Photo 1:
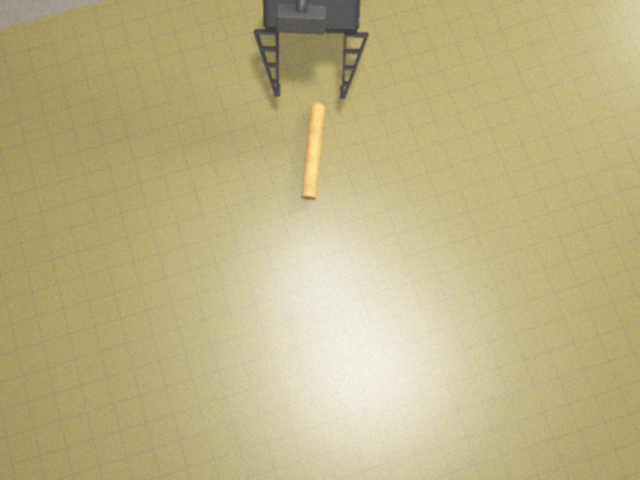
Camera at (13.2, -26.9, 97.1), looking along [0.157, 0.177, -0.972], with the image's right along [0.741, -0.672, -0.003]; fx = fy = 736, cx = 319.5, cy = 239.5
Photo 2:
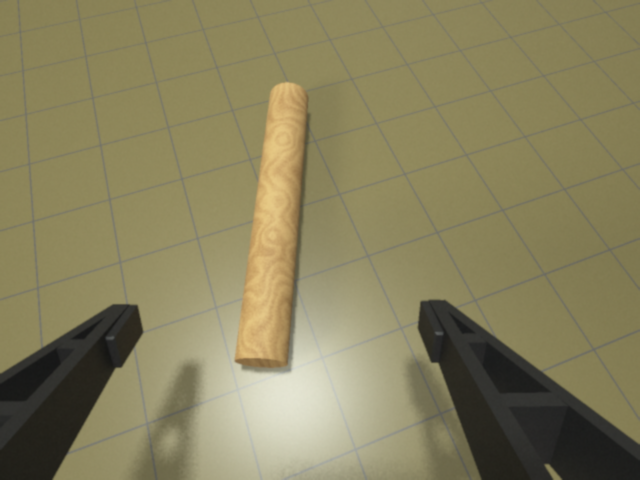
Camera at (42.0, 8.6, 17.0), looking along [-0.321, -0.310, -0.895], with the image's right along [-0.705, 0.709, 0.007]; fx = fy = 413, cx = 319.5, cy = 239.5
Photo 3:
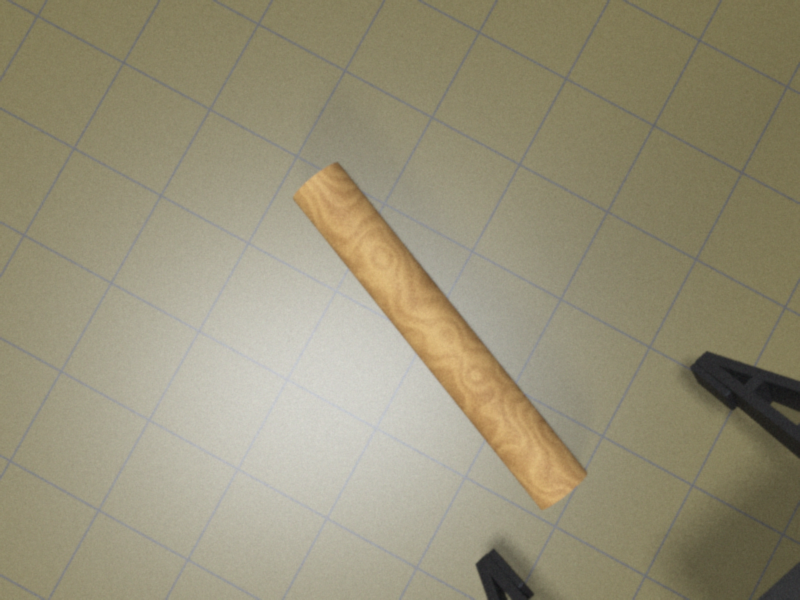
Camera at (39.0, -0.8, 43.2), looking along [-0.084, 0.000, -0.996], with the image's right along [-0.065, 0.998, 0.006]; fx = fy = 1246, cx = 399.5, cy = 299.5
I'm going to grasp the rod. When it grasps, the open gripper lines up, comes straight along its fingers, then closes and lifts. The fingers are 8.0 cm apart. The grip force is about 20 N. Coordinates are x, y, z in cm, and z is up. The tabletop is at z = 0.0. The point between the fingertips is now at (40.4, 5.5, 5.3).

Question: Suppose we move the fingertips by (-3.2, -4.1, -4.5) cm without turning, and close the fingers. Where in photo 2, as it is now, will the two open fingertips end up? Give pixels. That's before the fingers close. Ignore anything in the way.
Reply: (187, 231) and (368, 229)

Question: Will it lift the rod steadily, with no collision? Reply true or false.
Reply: true

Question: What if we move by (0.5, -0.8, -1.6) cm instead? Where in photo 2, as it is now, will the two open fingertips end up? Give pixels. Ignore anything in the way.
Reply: (133, 327) and (378, 323)

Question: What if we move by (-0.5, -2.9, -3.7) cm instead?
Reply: (144, 284) and (347, 282)

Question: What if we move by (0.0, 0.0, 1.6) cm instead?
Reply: (117, 300) and (432, 296)

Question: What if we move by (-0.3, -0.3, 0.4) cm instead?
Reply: (138, 298) and (419, 295)

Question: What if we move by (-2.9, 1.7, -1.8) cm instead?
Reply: (262, 308) and (499, 305)

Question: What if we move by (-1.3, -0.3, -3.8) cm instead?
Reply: (204, 316) and (412, 313)

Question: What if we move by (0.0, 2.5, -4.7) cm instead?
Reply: (228, 400) and (442, 396)
